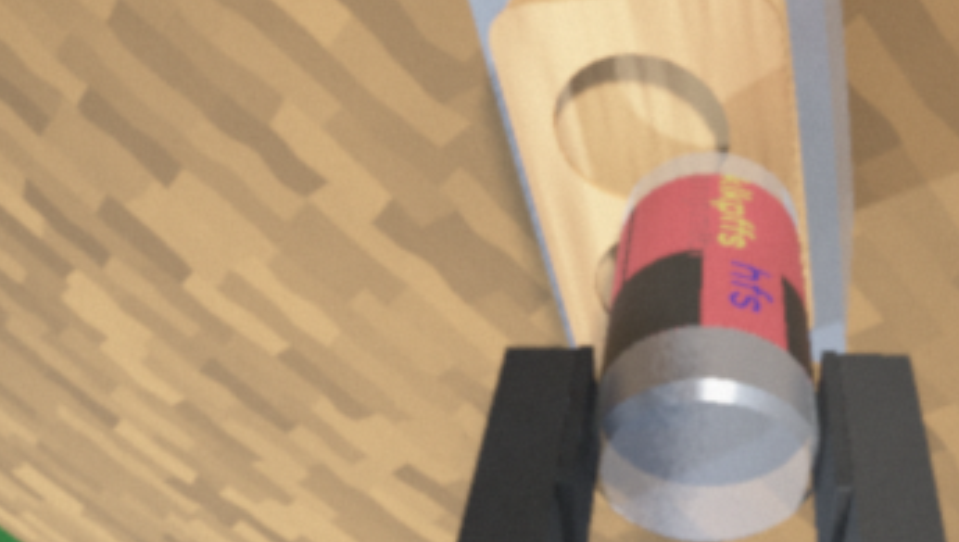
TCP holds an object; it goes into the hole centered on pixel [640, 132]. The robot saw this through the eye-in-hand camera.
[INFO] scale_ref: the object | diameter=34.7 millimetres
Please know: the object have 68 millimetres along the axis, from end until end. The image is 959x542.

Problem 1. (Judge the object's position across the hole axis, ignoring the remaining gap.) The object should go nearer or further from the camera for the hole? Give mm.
Nearer, 10 mm.
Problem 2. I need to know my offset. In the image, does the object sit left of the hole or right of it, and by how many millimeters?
Right of it, 18 mm
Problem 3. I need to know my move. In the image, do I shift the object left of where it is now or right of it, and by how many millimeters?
Left of it, 18 mm
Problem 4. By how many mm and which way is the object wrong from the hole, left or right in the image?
18 mm right
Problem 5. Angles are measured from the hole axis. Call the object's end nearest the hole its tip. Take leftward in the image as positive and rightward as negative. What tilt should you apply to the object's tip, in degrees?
-6°
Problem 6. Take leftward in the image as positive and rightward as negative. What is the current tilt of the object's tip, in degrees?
6°
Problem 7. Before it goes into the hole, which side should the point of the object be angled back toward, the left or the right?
It should be angled back toward the right.
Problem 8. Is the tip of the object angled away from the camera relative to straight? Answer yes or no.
yes
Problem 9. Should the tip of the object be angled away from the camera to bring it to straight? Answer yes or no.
no
